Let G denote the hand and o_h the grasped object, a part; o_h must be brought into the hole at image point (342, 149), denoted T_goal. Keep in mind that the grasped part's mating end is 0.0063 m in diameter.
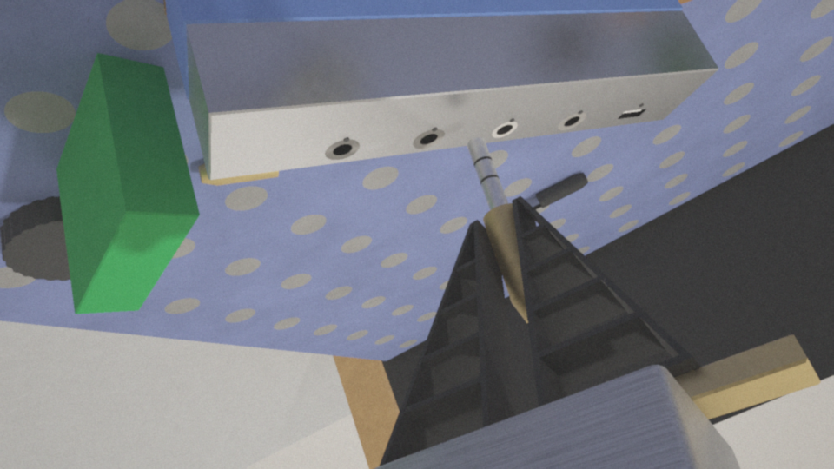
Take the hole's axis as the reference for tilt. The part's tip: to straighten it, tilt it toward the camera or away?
Toward, by 8°.

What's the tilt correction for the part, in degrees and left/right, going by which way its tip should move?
4° left

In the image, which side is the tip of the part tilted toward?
Right

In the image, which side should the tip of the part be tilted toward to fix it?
Left

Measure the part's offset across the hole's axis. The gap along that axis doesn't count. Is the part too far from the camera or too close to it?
Too far from the camera, by 13.3 mm.

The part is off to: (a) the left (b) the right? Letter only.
b

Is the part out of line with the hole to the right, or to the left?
right
